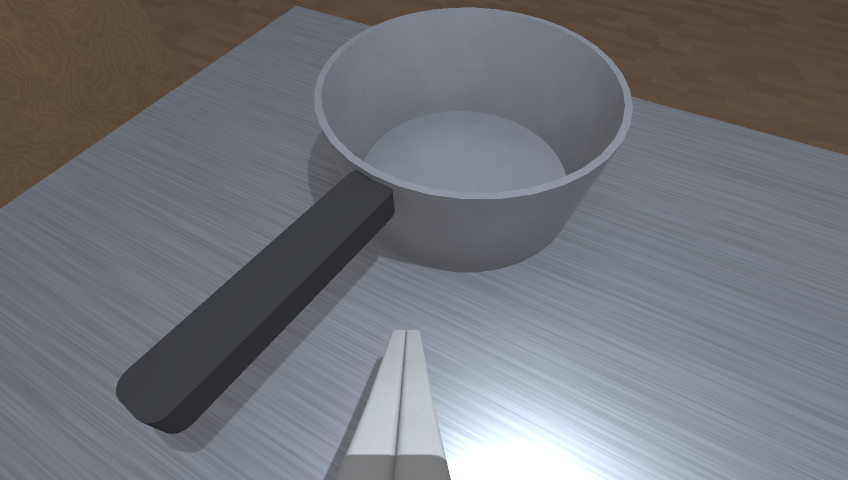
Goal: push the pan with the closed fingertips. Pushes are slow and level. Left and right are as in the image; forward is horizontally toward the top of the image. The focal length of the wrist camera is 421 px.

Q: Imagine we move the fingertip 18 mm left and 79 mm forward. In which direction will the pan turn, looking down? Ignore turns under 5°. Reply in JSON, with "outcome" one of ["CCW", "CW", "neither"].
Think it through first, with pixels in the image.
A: The push goes from (406, 335) to (374, 186).
In the image, it goes mostly up.
The center of mass is at (459, 154). Projected to the push's height, it's at (460, 136).
The push's line passes left of the center of mass.
Pushing up, left of the center of mass, turns it clockwise.
Answer: {"outcome": "CW"}

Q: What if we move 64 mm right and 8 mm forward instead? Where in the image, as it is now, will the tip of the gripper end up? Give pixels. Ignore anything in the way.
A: (568, 315)

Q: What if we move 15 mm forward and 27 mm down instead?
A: (409, 329)

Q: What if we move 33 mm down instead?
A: (409, 365)

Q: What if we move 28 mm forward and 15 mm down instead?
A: (410, 290)
